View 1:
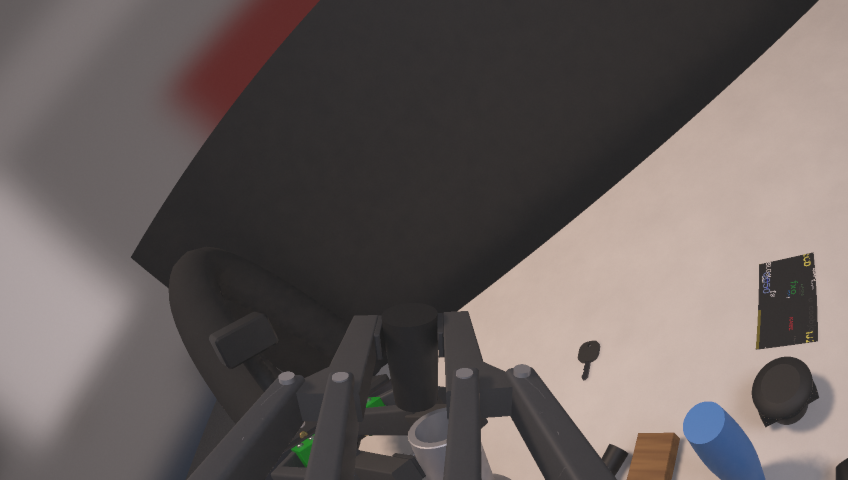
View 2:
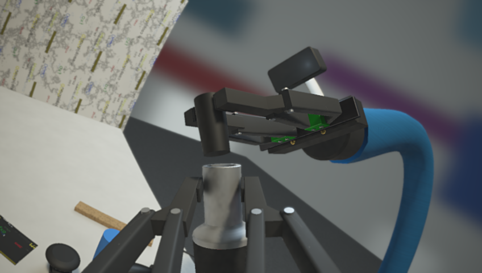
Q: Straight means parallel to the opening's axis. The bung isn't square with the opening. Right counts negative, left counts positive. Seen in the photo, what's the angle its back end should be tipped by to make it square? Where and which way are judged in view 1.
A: 13.8°
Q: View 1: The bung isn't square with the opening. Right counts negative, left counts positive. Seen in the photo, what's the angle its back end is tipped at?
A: -13.8°
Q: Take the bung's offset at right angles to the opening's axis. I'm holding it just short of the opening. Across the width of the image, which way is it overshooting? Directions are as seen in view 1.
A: To the left.
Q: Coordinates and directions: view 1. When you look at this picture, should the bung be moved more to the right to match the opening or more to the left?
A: right
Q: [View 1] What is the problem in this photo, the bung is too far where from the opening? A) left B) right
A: A
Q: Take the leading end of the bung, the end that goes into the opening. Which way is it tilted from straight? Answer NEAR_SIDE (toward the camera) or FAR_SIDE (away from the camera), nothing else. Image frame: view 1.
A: FAR_SIDE
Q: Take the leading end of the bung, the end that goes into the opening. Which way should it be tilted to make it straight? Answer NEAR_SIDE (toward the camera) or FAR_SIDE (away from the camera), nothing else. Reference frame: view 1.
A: NEAR_SIDE
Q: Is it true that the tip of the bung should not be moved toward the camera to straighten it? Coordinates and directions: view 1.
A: No
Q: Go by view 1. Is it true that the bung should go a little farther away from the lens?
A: No
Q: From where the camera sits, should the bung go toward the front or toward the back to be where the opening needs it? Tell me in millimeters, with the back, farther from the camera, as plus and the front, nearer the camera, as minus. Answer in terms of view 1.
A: -10.7 mm
